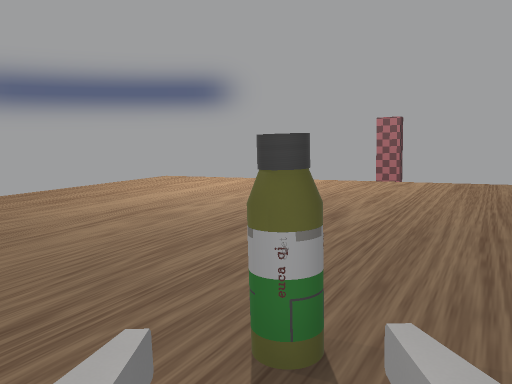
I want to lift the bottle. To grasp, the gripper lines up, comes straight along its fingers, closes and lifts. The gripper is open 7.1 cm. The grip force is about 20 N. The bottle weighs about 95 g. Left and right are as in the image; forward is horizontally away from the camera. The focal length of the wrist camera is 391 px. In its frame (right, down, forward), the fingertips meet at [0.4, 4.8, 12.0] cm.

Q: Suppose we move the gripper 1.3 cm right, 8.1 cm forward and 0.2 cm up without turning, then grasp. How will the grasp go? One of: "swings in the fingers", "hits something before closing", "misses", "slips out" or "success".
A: slips out

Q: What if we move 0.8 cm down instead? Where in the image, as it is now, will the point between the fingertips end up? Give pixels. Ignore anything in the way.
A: [268, 372]

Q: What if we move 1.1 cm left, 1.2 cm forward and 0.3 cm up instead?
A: [232, 323]

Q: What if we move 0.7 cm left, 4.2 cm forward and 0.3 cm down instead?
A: [247, 302]

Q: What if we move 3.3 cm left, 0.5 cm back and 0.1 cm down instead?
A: [156, 364]
